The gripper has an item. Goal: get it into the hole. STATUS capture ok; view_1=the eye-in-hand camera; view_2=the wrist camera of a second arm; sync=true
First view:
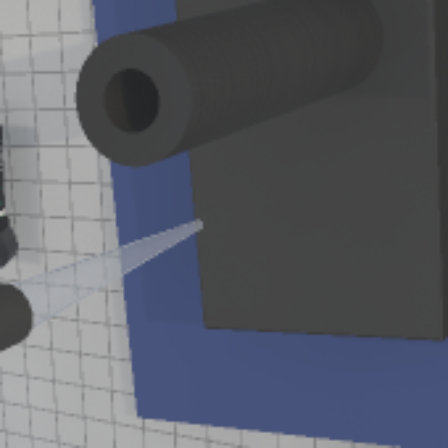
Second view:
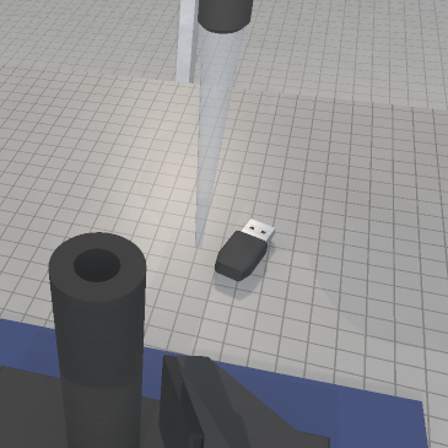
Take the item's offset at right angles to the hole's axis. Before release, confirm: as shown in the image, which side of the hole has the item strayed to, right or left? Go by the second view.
Right
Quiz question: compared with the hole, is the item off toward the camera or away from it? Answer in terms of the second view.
Away from it
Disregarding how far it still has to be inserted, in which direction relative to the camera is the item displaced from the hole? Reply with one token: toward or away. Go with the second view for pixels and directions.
away
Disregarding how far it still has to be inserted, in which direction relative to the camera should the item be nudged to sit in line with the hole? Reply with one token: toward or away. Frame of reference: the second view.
toward
